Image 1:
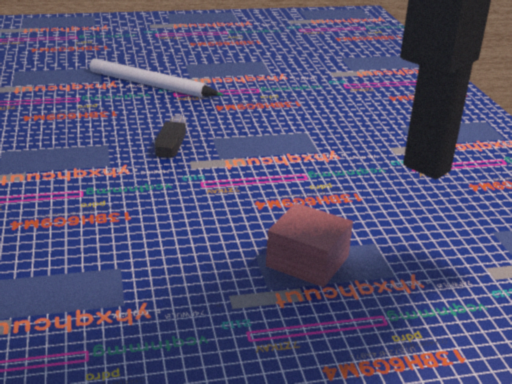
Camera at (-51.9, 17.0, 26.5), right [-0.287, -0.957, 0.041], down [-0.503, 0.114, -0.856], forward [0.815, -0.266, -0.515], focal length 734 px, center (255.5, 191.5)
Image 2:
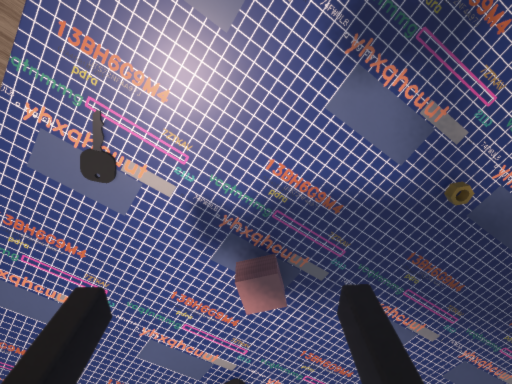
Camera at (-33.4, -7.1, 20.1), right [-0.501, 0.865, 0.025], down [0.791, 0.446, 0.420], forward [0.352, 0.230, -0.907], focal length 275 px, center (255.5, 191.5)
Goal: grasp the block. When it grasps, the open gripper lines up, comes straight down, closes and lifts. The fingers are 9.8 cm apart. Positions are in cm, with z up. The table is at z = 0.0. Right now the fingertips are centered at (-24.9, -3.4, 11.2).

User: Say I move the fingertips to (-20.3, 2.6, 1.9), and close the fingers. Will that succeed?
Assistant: Yes.
